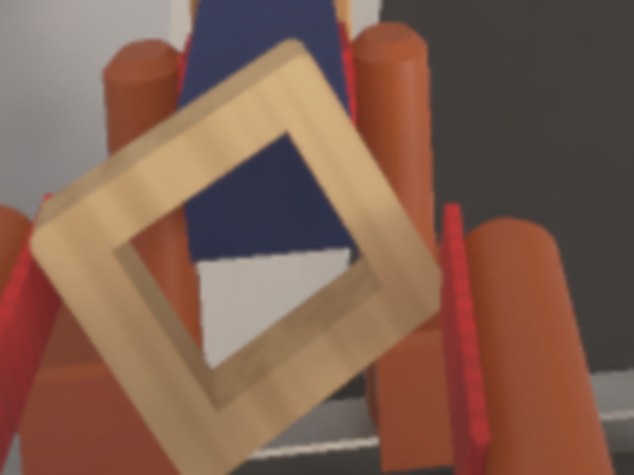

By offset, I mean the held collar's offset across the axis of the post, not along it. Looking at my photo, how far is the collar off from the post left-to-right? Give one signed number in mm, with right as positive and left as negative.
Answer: -2.4 mm
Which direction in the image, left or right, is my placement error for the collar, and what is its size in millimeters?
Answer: Left, 2.4 mm
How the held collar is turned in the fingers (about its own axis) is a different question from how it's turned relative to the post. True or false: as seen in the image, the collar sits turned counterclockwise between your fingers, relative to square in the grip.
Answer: True
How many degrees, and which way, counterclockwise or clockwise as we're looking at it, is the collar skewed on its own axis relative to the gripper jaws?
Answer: 32.4 degrees counterclockwise
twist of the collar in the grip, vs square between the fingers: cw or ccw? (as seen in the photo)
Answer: ccw
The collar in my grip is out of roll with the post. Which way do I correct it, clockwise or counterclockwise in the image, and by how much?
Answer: Clockwise, by 26.5°.
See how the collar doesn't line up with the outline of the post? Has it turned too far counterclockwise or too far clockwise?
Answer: counterclockwise
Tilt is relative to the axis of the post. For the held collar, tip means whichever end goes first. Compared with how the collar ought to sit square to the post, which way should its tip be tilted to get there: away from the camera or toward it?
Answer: Toward it
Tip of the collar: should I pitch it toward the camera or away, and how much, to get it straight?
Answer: Toward, 15.1°
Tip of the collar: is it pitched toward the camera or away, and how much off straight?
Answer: Away, 15.1°
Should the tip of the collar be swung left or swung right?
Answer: It should be swung right.
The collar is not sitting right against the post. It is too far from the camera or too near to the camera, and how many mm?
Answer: Too far from the camera, by 1.6 mm.
